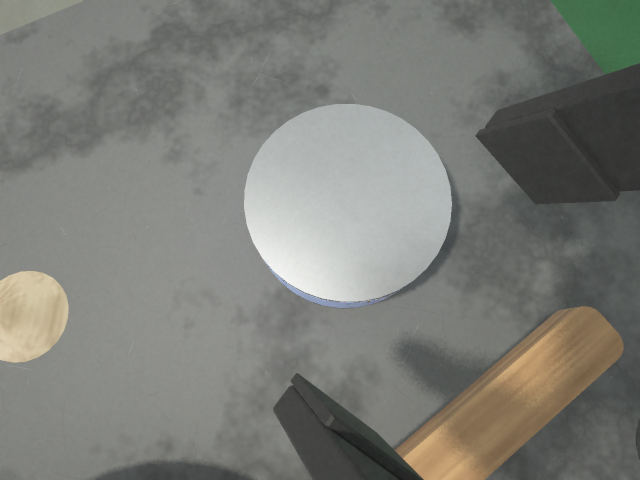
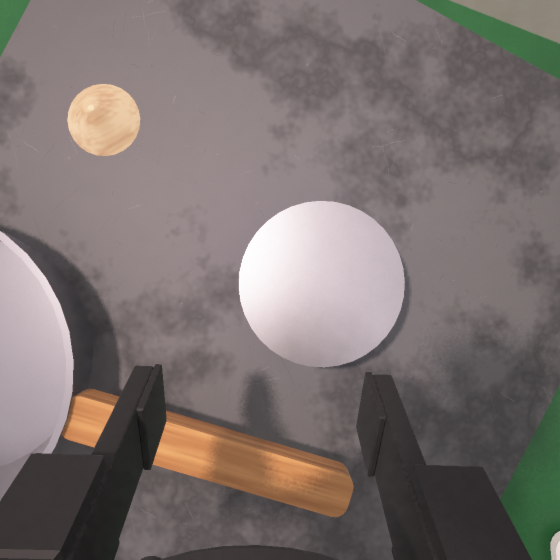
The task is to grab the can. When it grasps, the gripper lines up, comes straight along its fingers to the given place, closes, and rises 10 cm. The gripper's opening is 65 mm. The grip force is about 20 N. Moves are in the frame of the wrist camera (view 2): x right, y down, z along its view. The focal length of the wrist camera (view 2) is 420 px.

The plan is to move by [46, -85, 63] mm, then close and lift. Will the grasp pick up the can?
No

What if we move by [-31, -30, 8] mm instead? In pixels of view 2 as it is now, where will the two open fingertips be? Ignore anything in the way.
[82, 301] and [269, 308]

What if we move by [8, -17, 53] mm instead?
[213, 324] and [354, 330]
